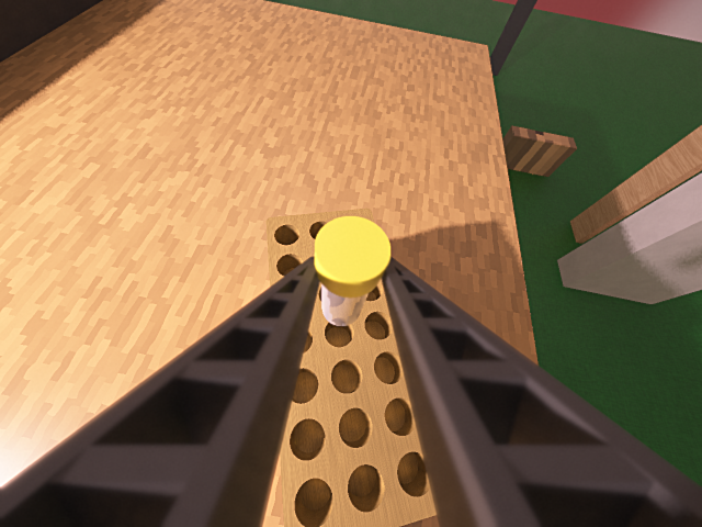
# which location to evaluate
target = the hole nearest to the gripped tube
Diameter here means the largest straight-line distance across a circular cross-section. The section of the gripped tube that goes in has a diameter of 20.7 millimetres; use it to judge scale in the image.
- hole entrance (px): (339, 332)
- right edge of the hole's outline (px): (353, 332)
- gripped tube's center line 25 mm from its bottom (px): (344, 289)
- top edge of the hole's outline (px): (339, 317)
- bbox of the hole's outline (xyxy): [324, 317, 353, 347]
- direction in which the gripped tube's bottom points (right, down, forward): [-0.09, 0.47, 0.88]
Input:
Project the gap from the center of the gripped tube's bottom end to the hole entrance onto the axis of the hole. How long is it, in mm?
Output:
Hard to tell from nearly end-on: roughly 45 to 66 mm. A side view would settle it.
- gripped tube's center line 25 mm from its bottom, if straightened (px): (344, 289)
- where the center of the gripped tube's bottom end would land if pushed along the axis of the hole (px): (336, 333)
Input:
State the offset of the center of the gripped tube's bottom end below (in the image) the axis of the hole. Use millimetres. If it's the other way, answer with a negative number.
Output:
1.2
